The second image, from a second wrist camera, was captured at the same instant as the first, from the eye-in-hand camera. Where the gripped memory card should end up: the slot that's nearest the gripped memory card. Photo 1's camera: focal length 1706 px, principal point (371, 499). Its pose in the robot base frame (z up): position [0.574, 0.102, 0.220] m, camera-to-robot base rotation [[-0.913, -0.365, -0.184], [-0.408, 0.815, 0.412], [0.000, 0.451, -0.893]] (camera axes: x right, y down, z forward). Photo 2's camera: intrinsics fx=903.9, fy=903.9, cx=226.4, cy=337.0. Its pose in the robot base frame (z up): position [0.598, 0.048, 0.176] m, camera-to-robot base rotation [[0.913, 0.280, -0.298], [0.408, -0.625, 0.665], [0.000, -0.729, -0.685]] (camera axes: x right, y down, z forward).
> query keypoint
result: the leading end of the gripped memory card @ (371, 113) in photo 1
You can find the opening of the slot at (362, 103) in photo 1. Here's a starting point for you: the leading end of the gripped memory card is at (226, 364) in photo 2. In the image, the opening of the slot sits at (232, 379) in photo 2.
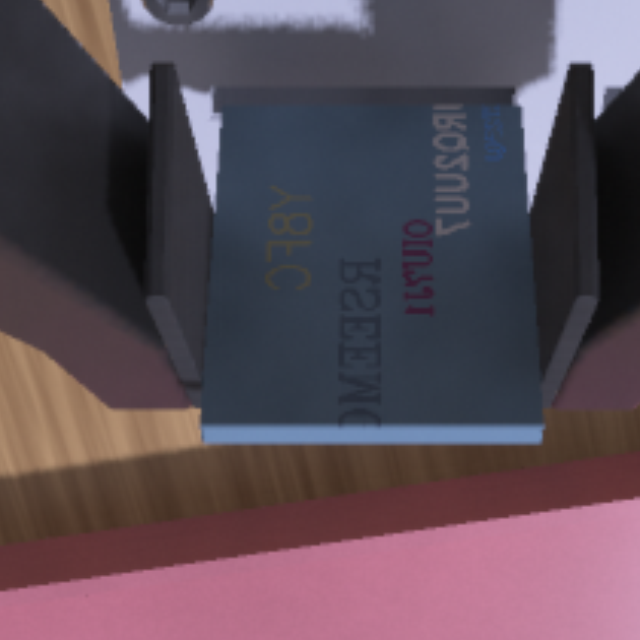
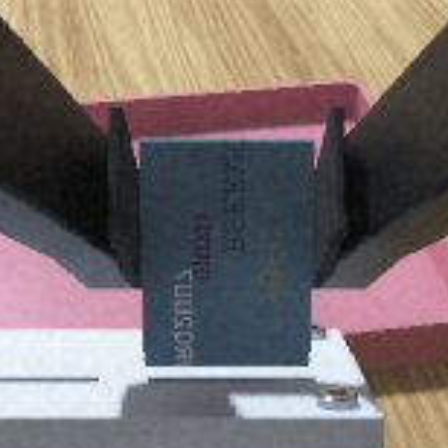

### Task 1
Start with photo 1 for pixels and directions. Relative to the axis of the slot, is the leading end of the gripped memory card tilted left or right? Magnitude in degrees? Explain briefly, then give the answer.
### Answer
Leading end at (371, 113)
30 mm back along its center line: (371, 413)
If it were straight, that would be at (371, 413)
The difference has a component of 0.0 px left
At about 14.13 px/mm, that's 0.0 / 14.13 = 0.0 mm
Its tail end leans asin(0.0 / 30) = 0° that way
So: 0°
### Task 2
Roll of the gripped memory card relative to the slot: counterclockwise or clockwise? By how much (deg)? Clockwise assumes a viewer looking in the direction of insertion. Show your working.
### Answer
Across its leading end, its midline runs from (222, 113) to (520, 113)
Matched to the slot, that would run from (222, 113) to (520, 113)
So it's rolled about 0°
So: 0°
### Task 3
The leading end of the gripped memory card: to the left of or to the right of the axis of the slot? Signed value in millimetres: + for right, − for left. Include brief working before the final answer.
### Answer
Leading end at (371, 113), slot at (362, 103)
Gap along the axis ≈ 2.6 mm
Pushed straight in, it lands at (371, 90)
Its miss has a component of 9.3 px right
Scale that way ≈ 12.23 px/mm
Offset = 9.3 / 12.23 = 0.8 mm
So: 0.8
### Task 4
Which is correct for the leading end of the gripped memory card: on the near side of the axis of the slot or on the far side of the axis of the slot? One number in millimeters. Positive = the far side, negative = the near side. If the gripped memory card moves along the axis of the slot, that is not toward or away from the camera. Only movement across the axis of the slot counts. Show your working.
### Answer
Photo 1: leading end at (371, 113), slot at (362, 103)
Photo 2: leading end at (226, 364), slot at (232, 379)
Let g be the gap along the axis, d the offset away from photo 1's camera, and s the offset to the right in photo 1
s ≈ 0.8 mm
In photo 1 it looks 0.8 mm out along the axis: 0.68 g + 0.73 d = 0.8
In photo 2 it looks 2.2 mm out along the axis: 0.96 g + 0.28 d = 2.2
Solving: g = 2.7 mm, d = -1.4 mm
So: -1.4
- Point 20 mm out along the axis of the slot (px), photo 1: (361, 289)
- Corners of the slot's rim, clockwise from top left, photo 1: (209, 89), (515, 89), (512, 116), (212, 116)
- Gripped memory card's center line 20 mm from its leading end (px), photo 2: (226, 226)
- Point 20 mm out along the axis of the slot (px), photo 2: (232, 243)
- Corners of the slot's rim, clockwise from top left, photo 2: (148, 376), (315, 376), (317, 382), (146, 382)
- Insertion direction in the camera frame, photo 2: [0.00, 0.97, 0.24]
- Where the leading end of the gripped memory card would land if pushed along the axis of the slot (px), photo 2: (226, 381)
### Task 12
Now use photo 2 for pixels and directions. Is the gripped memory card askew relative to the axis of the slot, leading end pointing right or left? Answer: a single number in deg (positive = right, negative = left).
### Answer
0
